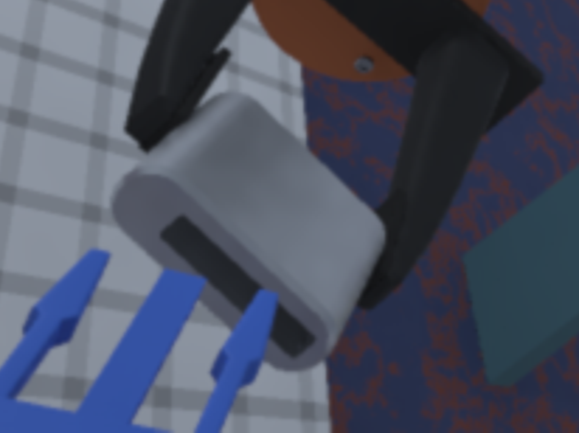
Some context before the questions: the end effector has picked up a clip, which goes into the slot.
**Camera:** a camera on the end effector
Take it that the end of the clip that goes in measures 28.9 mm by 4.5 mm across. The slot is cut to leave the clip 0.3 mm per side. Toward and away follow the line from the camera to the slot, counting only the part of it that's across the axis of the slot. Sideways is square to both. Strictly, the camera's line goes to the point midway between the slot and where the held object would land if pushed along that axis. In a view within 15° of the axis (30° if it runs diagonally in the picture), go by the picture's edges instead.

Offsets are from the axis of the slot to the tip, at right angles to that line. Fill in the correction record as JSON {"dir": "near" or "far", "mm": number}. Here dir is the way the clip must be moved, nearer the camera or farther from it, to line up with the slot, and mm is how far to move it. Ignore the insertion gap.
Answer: {"dir": "far", "mm": 5.8}
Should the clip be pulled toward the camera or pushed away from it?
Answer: pushed
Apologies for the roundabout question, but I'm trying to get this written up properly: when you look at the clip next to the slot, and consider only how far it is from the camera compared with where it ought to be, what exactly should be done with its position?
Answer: Move it farther from the camera
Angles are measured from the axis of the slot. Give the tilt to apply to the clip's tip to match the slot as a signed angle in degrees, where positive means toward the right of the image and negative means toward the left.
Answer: +7°
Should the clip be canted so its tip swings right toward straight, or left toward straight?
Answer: Right
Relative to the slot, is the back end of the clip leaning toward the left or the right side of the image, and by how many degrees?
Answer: Toward the right side, 7 degrees
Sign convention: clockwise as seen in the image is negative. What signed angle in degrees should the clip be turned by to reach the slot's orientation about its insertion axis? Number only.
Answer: -25
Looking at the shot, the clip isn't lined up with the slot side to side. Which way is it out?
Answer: Left
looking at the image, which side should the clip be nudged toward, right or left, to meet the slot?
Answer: right
